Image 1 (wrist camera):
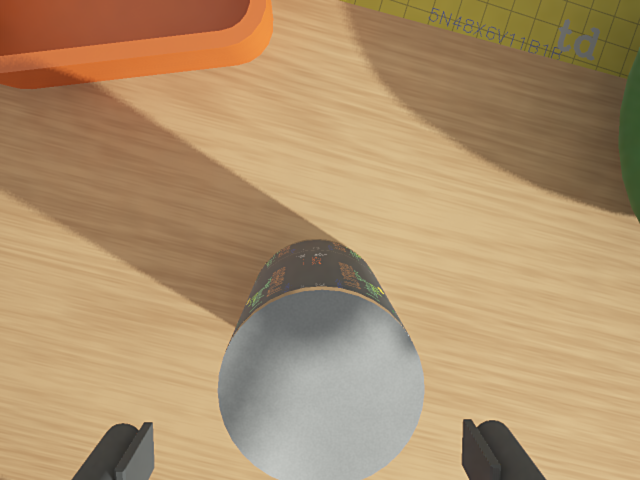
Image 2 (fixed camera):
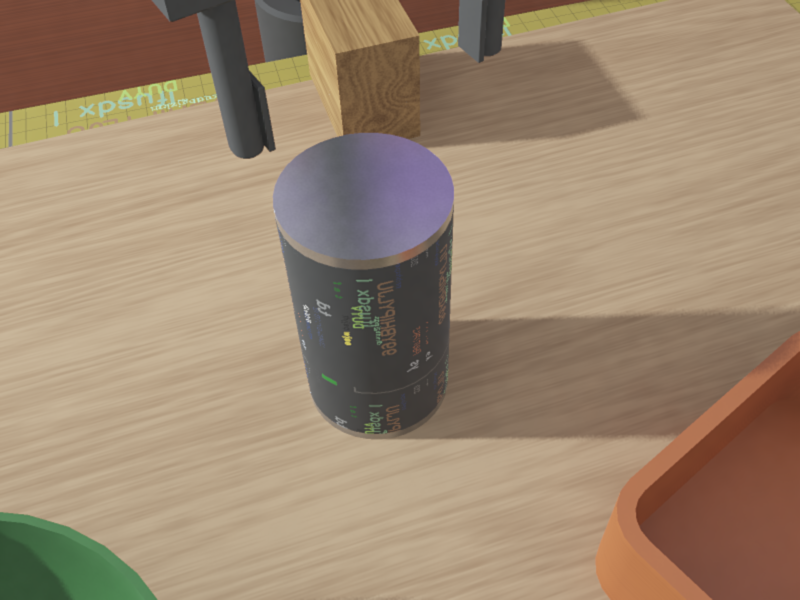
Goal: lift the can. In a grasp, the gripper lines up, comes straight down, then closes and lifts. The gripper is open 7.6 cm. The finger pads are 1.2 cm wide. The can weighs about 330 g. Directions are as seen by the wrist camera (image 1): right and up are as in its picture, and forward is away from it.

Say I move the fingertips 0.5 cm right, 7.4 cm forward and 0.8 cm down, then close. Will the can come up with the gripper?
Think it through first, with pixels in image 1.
Open fingertips: (223, 400) and (429, 398)
Their height above the table: 9.3 cm
Way in: clear.
The fingers overlap it by 2.9 cm from their tips.
Width at the pads: 6.2 cm
Once gripped, the pads press on it about 15° from head-on.
Weight: about 330 g
Center of mass: (318, 336), 1.4 cm horizontally from the middle of where it's gripped
The pads can hold that.
Answer: Yes

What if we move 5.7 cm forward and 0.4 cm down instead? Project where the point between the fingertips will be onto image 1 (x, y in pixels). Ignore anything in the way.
(311, 398)

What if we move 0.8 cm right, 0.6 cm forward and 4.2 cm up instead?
(340, 273)
